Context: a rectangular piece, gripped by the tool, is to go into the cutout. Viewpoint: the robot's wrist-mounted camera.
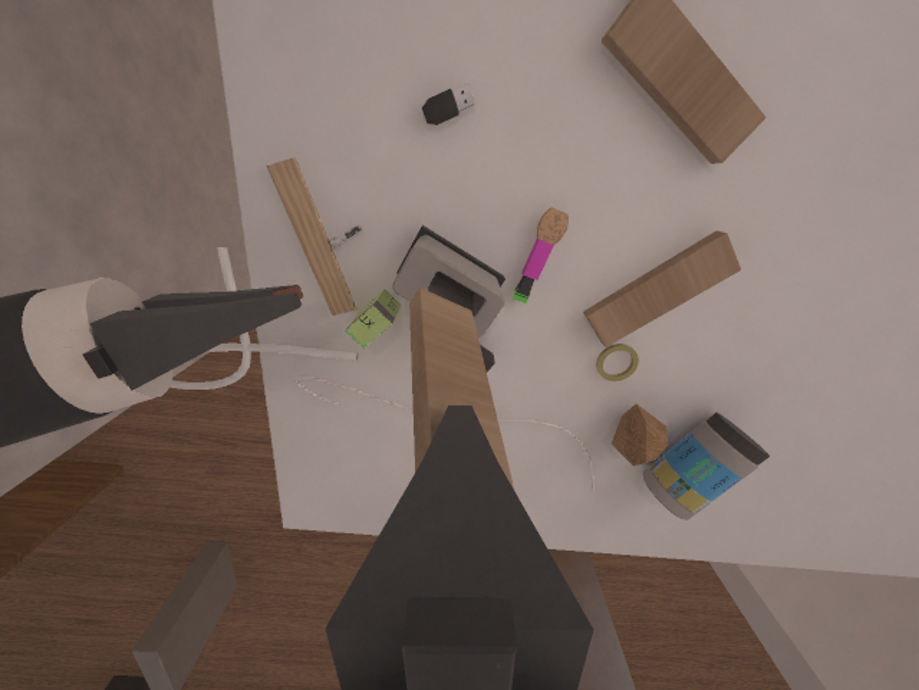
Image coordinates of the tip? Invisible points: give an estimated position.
(441,306)
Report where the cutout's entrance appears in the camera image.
(456,295)
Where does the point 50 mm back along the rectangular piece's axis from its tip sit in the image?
(450,370)
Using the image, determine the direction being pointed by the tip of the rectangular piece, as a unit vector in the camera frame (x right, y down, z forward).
[-0.12, -0.68, 0.73]
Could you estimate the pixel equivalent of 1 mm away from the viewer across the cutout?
1.5
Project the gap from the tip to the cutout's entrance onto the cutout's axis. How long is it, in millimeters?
Can't tell exactly from this far: about 25 to 50 mm. A closer look would settle it.
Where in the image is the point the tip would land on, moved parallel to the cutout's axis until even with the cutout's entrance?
(443,290)
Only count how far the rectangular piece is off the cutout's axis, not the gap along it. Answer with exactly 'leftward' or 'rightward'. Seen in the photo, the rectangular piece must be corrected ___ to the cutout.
rightward
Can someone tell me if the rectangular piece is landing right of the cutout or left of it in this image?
It's landing left of it.
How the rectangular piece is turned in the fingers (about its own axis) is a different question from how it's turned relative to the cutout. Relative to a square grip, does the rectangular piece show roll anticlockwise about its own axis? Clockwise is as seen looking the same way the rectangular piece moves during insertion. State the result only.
No
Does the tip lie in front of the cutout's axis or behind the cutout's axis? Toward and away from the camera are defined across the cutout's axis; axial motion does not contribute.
In front
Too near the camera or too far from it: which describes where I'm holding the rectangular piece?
Too near the camera.
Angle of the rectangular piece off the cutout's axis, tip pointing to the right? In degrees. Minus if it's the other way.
-9
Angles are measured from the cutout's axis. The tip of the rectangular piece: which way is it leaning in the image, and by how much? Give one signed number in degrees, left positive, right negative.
9°
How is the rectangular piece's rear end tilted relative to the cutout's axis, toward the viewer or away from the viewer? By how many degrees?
Away, 17°
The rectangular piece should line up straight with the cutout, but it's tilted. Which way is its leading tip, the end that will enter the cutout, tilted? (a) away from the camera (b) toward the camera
b
